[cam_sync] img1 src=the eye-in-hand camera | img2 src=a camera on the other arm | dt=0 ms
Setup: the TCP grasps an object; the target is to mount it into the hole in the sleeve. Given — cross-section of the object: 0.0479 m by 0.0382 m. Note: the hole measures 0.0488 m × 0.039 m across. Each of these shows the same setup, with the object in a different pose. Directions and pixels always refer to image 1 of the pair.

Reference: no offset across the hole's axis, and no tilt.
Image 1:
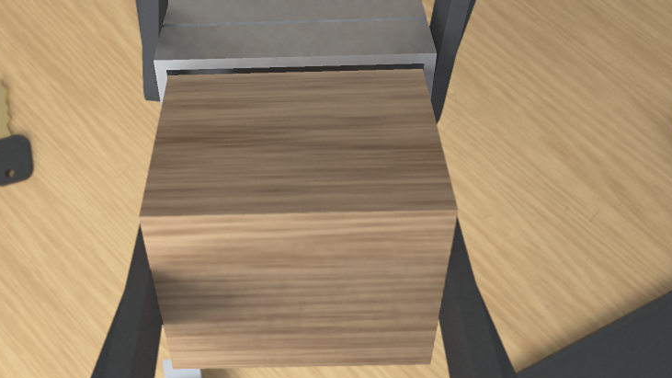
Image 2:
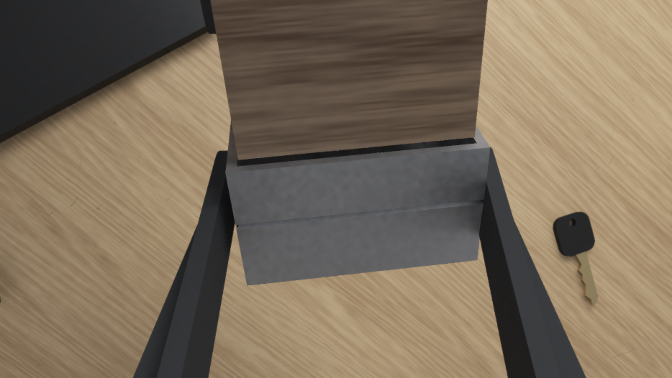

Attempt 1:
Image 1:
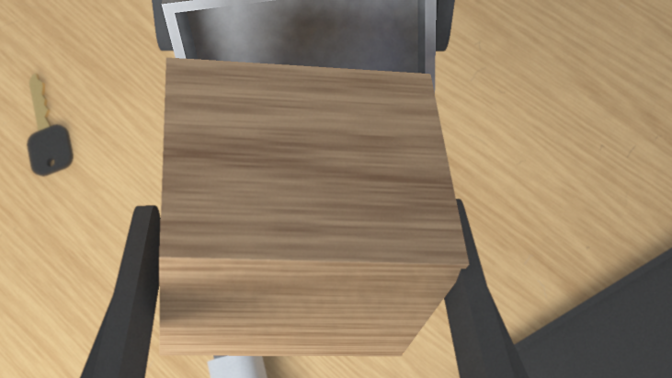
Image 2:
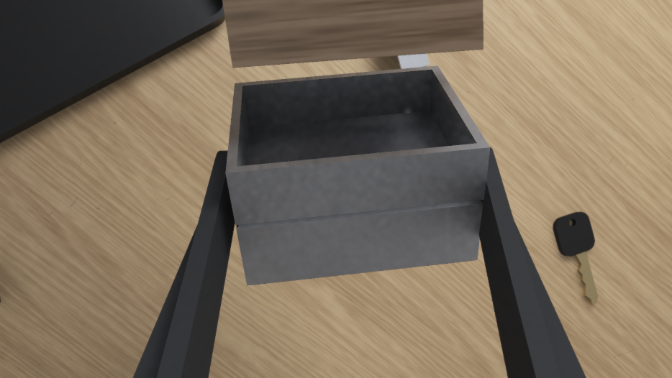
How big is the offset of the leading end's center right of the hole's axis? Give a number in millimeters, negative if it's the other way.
-5

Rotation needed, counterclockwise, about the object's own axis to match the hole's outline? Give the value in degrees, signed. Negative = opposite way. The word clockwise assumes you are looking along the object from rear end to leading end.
15

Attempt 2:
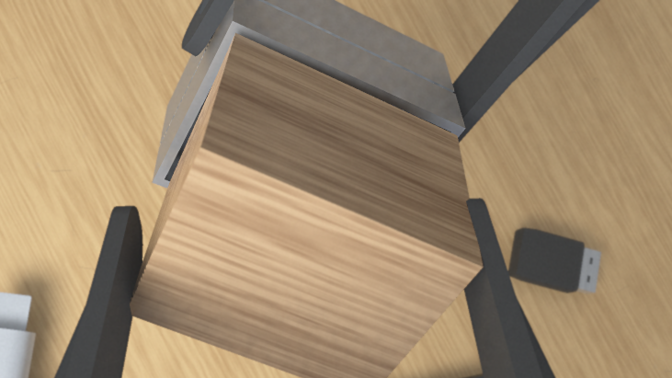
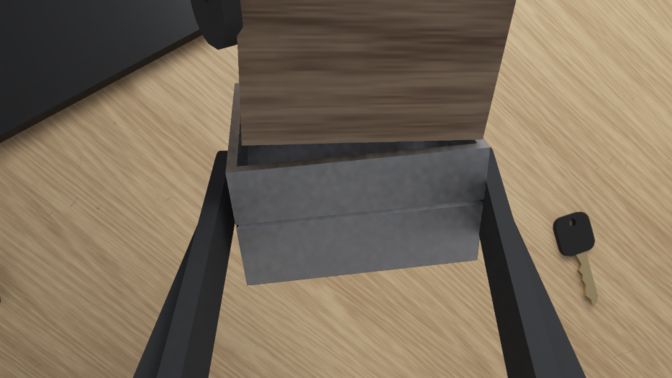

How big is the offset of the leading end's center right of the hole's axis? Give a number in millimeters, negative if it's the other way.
1

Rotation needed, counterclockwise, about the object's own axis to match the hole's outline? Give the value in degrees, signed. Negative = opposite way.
-3

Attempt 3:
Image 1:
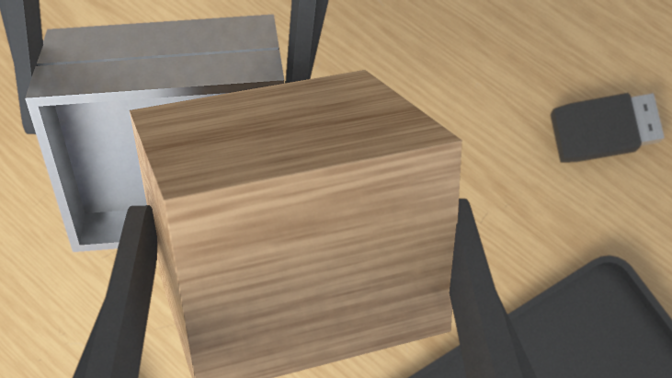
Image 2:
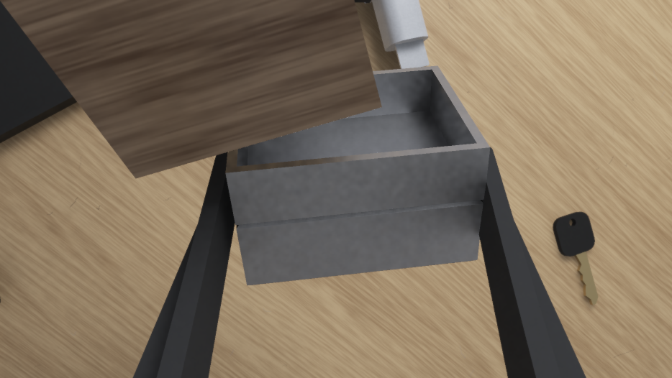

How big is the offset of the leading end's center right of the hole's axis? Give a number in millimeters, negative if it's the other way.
19

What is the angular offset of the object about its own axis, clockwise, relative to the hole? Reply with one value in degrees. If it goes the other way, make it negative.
0

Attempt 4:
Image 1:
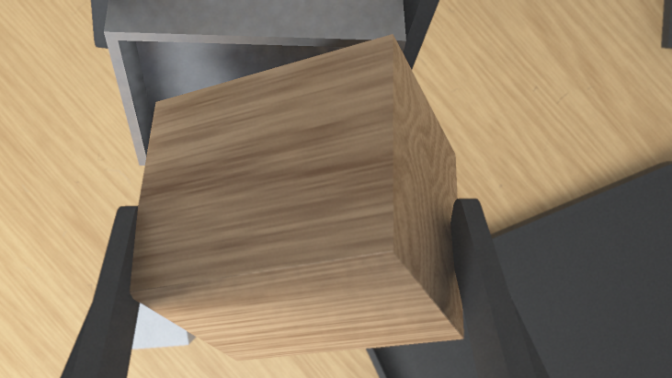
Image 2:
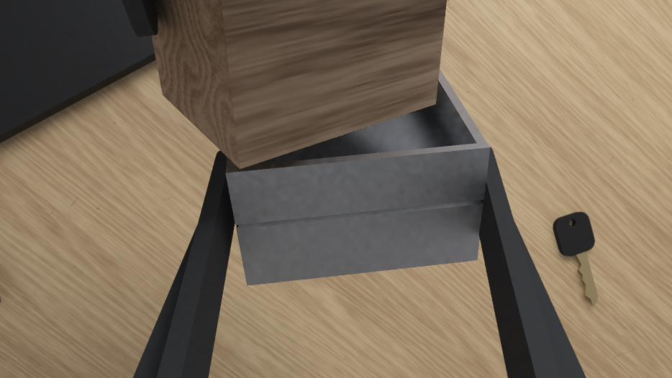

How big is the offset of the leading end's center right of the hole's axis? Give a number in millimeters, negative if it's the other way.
11

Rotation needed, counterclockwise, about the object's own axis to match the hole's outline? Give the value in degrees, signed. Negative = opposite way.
-29
